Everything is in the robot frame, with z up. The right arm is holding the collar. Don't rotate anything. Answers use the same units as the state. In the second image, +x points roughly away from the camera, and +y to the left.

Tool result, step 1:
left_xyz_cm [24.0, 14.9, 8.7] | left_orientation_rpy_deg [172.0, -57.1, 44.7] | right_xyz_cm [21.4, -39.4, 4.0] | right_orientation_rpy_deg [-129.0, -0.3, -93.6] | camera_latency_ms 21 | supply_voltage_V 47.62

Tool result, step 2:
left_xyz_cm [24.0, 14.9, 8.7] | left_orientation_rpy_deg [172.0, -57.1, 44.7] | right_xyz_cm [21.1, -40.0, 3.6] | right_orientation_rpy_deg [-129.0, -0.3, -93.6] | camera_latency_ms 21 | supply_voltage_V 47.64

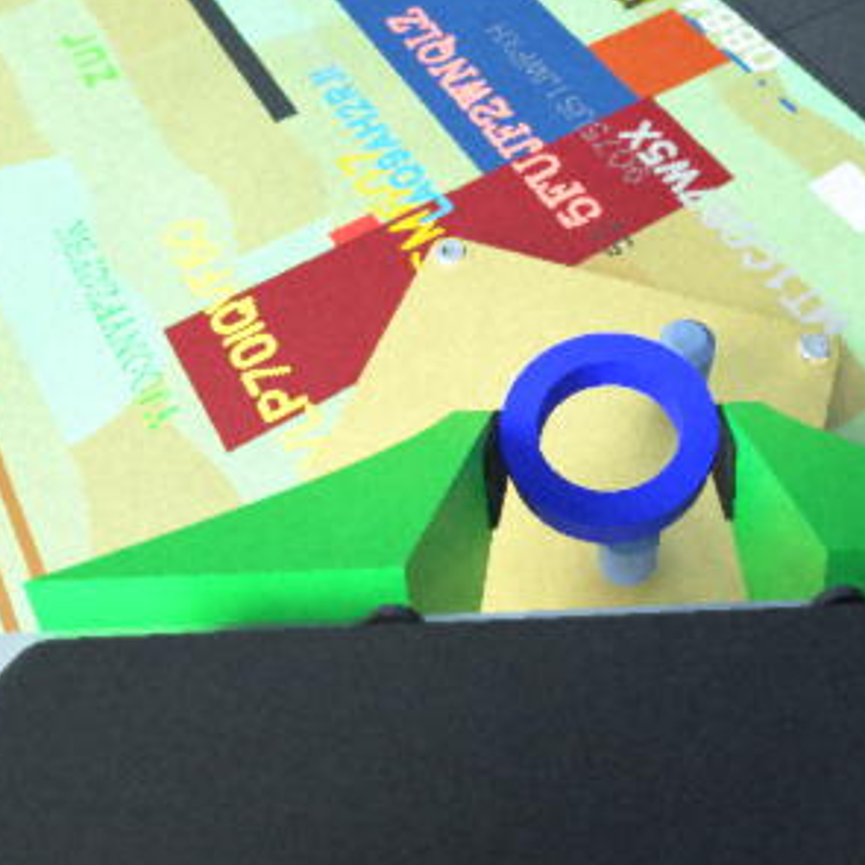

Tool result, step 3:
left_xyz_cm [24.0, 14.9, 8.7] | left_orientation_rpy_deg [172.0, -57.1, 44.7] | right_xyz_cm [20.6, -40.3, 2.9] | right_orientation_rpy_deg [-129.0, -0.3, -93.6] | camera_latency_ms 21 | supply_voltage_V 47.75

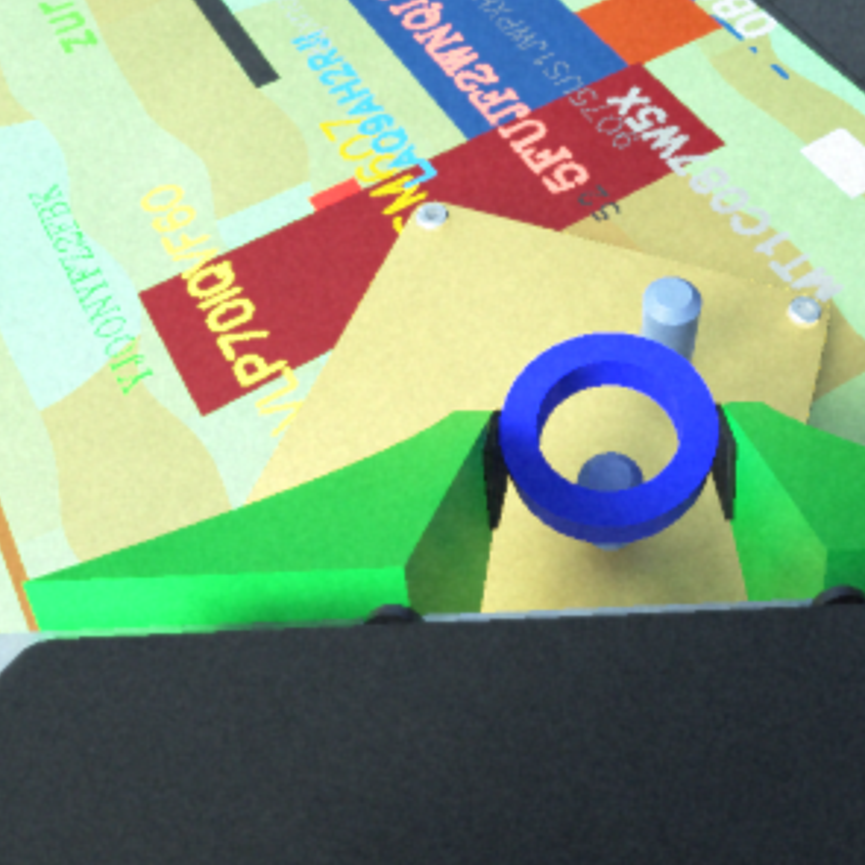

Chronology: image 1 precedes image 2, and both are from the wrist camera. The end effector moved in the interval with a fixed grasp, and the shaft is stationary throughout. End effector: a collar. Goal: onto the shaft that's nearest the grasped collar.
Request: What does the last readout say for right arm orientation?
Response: [-129.0, -0.3, -93.6]

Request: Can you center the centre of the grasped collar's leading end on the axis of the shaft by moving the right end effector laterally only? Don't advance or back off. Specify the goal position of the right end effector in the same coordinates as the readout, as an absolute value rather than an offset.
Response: [20.2, -40.3, 2.9]
